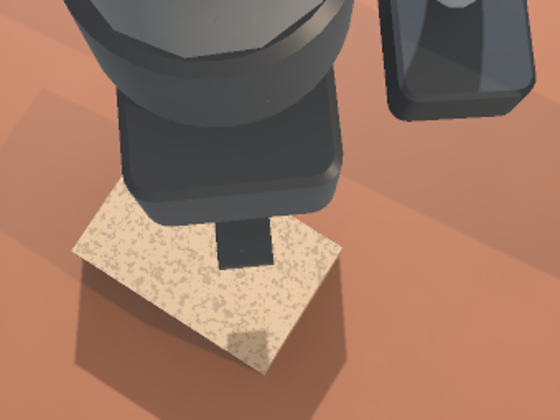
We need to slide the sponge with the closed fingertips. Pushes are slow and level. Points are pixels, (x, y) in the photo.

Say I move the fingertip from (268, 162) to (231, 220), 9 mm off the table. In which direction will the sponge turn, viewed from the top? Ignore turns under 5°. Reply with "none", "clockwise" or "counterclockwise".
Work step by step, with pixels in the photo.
In the photo, it goes mostly down.
The center of mass is at (209, 253).
The push's line passes through the center of mass.
Pushing down, through the center of mass, slides it with almost no turn.
Answer: none
